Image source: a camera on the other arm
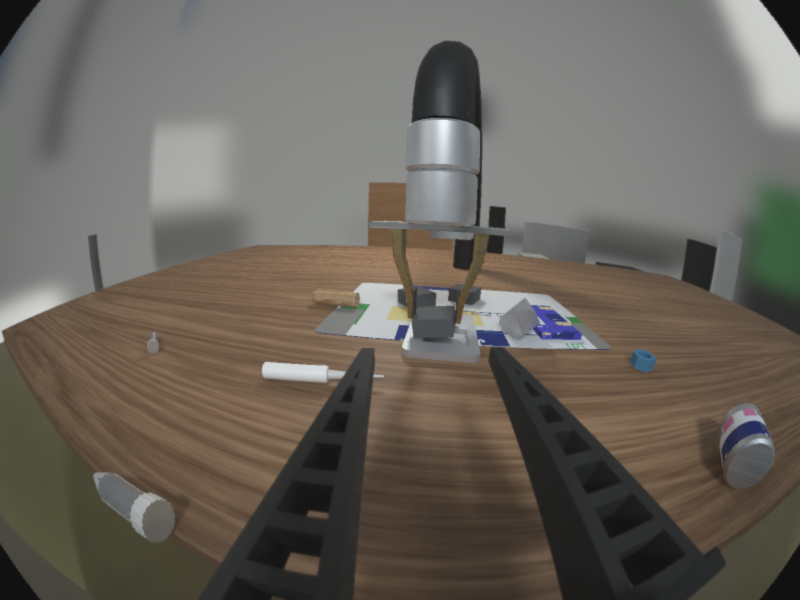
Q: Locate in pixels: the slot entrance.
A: [445, 333]
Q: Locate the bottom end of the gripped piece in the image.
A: [435, 330]
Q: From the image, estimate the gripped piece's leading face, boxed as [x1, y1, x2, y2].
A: [414, 322, 455, 338]
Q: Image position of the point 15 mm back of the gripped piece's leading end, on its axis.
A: [434, 316]
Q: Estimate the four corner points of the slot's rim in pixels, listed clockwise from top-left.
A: [426, 324], [465, 327], [467, 344], [422, 340]
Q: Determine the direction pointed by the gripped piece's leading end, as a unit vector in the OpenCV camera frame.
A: [0.12, 0.95, 0.27]
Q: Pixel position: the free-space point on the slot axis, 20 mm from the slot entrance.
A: [447, 315]
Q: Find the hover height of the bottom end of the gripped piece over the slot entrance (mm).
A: 3.3
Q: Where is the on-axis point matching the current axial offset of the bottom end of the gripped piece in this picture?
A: [445, 330]
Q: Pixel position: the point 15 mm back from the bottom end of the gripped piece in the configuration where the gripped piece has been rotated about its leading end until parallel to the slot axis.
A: [436, 316]
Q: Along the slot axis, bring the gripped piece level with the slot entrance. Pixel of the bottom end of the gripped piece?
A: [435, 333]
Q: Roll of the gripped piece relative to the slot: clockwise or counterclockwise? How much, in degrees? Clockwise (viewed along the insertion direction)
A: 3.8° clockwise
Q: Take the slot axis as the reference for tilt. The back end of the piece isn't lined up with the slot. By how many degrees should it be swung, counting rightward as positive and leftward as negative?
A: +8.7°
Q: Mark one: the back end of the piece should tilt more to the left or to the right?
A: right
